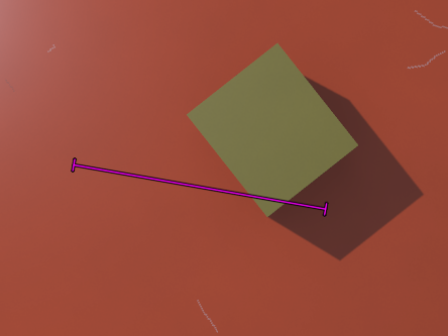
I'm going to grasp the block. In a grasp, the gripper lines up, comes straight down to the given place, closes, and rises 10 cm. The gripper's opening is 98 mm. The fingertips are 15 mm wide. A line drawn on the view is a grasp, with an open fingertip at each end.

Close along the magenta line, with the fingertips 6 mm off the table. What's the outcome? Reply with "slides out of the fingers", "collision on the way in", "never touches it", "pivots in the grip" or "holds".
slides out of the fingers
